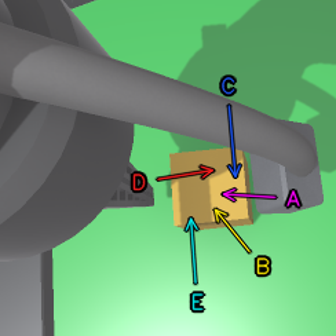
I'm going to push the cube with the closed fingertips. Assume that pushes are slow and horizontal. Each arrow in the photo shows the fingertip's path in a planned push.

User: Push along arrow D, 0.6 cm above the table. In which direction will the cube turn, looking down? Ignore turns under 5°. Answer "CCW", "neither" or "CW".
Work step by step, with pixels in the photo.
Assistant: The push goes from (157, 179) to (212, 170).
In the photo, it goes mostly right.
The center of mass is at (214, 191). Projected to the push's height, it's at (218, 195).
The push's line passes above the center of mass.
Pushing right, above the center of mass, turns it clockwise.
Answer: CW
